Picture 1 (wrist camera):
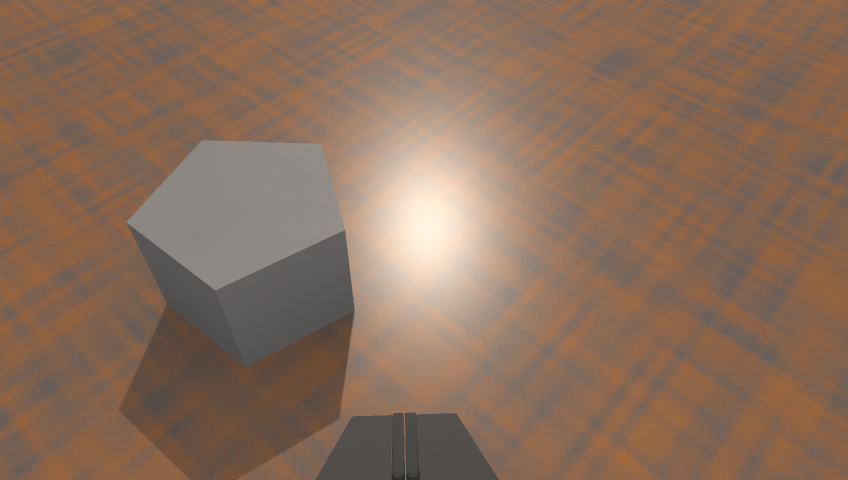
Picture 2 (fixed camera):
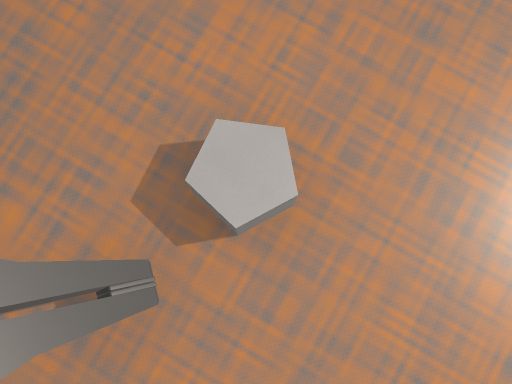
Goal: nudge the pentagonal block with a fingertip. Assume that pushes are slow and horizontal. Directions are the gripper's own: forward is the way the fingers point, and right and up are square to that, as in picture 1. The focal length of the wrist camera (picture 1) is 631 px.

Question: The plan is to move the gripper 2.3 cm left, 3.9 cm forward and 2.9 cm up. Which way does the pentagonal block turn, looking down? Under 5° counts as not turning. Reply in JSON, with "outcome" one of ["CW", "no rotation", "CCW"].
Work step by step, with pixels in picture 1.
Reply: The push goes from [405, 446] to [298, 242].
In picture 1, it goes mostly up.
The center of mass is at [255, 244].
The push's line passes right of the center of mass.
Pushing up, right of the center of mass, turns it counterclockwise.
Answer: {"outcome": "CCW"}

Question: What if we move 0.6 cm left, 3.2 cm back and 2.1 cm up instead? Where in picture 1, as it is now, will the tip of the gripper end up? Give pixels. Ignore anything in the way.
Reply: [353, 427]

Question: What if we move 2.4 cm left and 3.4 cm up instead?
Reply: [253, 261]
